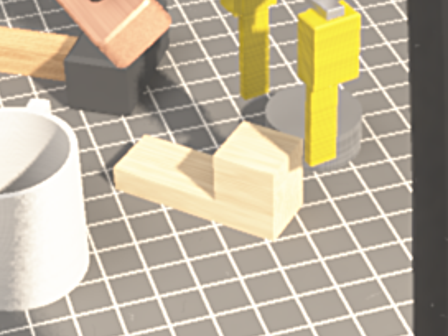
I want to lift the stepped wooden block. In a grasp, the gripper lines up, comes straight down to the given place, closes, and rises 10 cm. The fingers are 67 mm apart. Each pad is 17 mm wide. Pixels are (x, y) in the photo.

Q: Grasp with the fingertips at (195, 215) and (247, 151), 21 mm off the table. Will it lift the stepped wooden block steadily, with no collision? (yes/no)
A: yes
